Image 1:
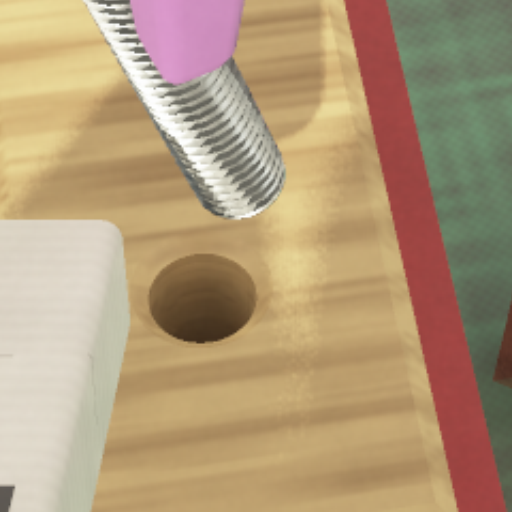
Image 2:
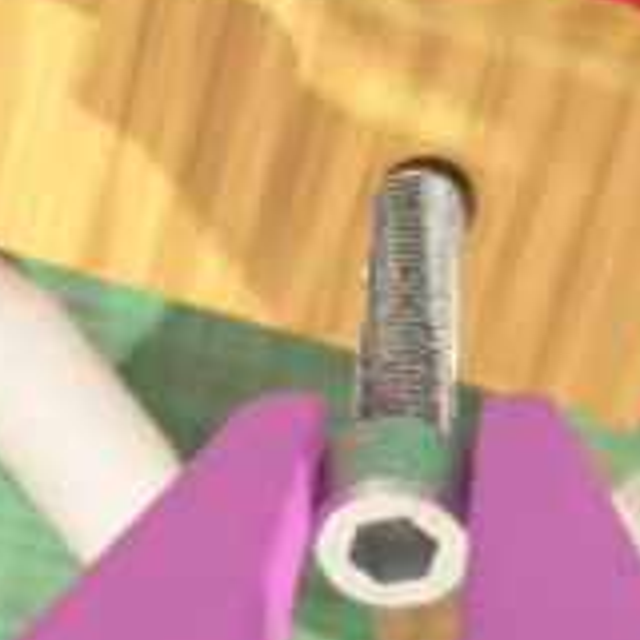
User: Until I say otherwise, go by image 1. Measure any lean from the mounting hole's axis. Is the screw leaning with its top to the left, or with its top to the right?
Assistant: Top to the left
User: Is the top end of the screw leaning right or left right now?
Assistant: Left
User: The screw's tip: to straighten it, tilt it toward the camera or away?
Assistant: Toward, by 7°.
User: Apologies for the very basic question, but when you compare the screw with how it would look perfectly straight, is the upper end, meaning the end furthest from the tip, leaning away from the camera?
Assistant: No
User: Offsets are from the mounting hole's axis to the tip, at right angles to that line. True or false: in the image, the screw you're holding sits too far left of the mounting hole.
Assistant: False
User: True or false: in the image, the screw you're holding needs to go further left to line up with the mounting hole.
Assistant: True
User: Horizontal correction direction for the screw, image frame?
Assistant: left
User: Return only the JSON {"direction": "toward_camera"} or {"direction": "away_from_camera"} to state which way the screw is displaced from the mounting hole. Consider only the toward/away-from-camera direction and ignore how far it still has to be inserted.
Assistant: {"direction": "away_from_camera"}
